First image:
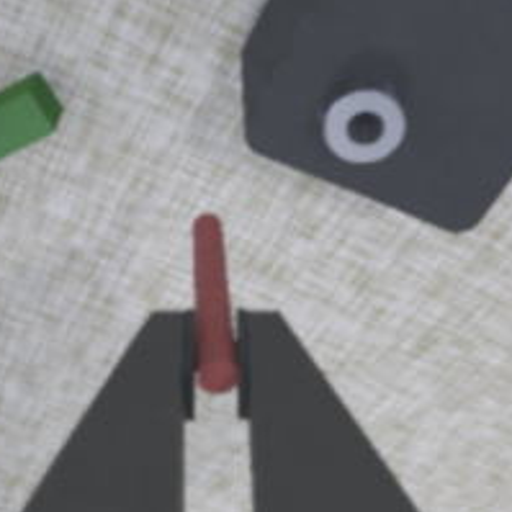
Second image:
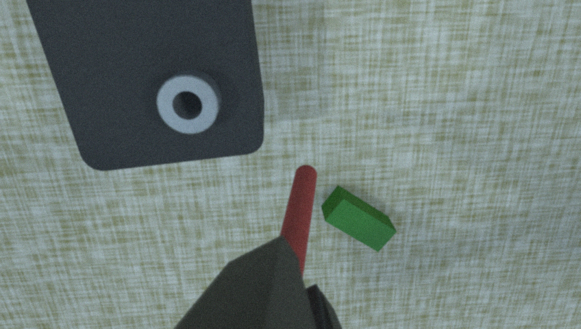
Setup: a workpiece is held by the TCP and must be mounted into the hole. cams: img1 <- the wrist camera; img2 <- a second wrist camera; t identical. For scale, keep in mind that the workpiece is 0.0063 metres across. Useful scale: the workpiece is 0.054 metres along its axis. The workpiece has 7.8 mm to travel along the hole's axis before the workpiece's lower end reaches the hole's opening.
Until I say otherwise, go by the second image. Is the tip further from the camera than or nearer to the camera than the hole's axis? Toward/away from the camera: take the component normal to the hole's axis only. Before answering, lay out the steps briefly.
The second image: tip at (306,174), hole at (187,105)
The first image: tip at (207,226), hole at (365,128)
Let g be the gap along the axis, d the offset away from the second image's camera, and s the offset to the right in the second image
s ≈ 35.1 mm
In the second image it looks -3.7 mm out along the axis: 0.32 g + 0.82 d - 0.47 s = -3.7
In the first image it looks 9.2 mm out along the axis: 0.5 g - 0.76 d + 0.42 s = 9.2
Solving: g = 7.9 mm, d = 12.5 mm
Final answer: further

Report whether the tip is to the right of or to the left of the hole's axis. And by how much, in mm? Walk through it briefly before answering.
Tip at (306,174), hole at (187,105)
Gap along the axis ≈ 7.8 mm
Pushed straight in, it lands at (303,163)
Its miss has a component of 122.9 px to the right
Scale that way ≈ 3.5 px/mm
Offset = 122.9 / 3.5 = 35.1 mm
Final answer: 35.1 mm right

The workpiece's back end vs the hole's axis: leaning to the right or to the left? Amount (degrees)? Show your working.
Tip at (306,174)
30 mm back along its center line: (292,242)
If it were straight, that would be at (319,235)
The difference has a component of 24.2 px to the left
At about 4.68 px/mm, that's 24.2 / 4.68 = 5.2 mm
Its back end leans asin(5.2 / 30) = 10° that way, so its tip points to the right
Final answer: 10° left

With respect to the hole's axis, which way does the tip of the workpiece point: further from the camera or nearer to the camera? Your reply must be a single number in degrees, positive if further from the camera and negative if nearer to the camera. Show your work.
Tip at (306,174)
30 mm back along its center line: (292,242)
If it were straight, that would be at (319,235)
The difference has a component of 11.7 px further from the camera
At about 4.04 px/mm, that's 11.7 / 4.04 = 2.9 mm
Its back end leans asin(2.9 / 30) = 6° that way, so its tip points nearer to the camera
Final answer: -6
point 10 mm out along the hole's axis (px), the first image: (373,152)
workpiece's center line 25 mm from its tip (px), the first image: (211,283)
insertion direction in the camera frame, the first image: [-0.08, -0.69, 0.72]
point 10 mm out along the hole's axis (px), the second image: (179,115)
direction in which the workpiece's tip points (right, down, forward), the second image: [0.13, -0.46, 0.88]
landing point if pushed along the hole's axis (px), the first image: (207,206)
